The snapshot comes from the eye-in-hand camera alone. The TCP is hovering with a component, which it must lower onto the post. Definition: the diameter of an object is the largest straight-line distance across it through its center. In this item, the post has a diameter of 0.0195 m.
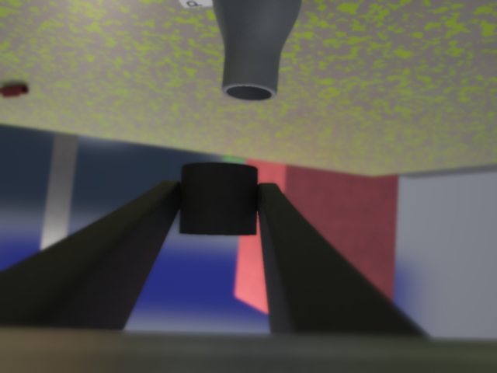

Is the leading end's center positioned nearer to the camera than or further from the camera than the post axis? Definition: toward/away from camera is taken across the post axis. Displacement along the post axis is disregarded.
Nearer
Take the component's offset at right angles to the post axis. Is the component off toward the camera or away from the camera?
toward the camera
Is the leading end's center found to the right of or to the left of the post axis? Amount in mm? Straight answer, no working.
Left, 7.6 mm
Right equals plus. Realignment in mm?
7.6 mm
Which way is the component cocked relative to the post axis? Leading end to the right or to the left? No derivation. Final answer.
Left
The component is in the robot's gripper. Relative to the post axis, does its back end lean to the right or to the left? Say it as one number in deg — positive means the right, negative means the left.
3.3
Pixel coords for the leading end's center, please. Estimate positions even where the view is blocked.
(219, 167)
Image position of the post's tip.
(249, 93)
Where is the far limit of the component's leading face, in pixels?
(220, 171)
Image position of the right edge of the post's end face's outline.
(276, 96)
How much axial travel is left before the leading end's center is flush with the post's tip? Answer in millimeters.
28.1 mm
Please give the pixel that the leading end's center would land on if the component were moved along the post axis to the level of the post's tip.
(227, 81)
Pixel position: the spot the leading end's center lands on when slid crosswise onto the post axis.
(242, 173)
